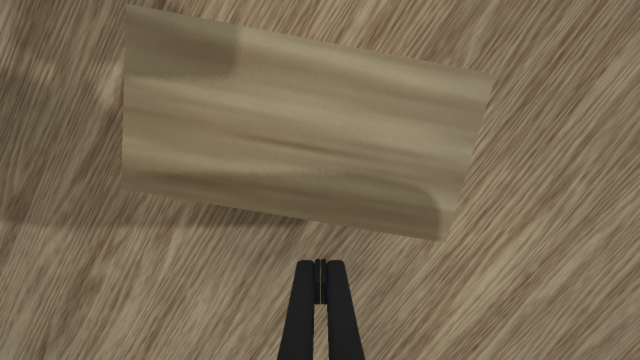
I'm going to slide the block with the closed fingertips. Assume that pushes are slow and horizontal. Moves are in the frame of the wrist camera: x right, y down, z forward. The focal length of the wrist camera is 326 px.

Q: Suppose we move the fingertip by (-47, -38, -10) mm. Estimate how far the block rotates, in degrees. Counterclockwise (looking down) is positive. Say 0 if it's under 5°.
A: -12
